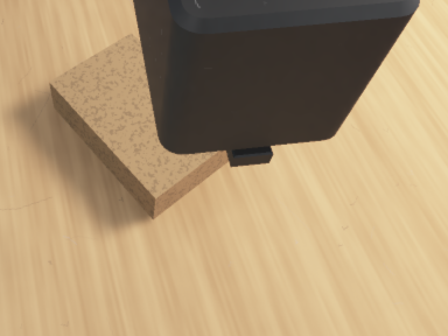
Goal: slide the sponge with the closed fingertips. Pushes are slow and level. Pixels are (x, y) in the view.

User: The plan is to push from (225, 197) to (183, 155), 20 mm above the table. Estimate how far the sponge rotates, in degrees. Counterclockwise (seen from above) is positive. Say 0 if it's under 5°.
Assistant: 0
